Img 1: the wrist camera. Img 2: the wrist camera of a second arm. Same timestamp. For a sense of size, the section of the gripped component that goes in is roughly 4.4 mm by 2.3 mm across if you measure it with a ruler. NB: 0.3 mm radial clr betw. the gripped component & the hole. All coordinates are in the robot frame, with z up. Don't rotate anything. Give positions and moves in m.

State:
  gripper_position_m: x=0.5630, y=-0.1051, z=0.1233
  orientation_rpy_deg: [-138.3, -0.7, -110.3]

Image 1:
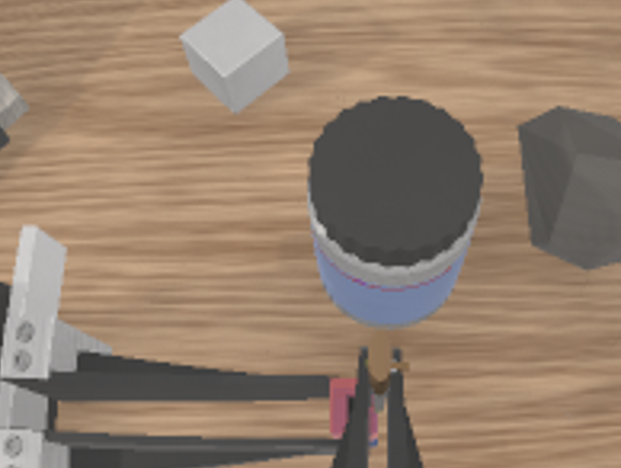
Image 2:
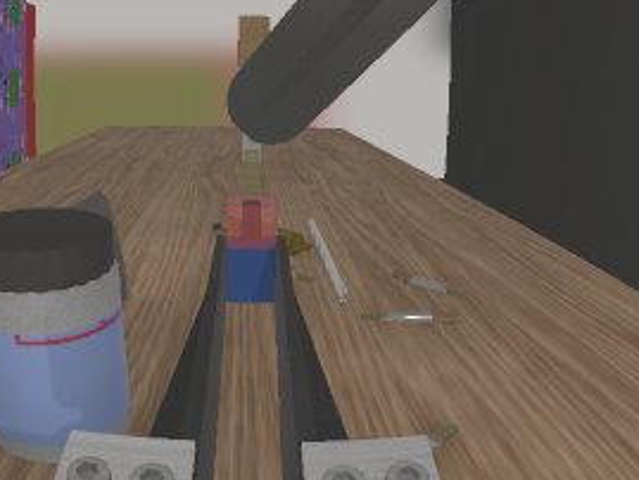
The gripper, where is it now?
x=0.5630, y=-0.1051, z=0.1233

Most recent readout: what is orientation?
[-138.3, -0.7, -110.3]
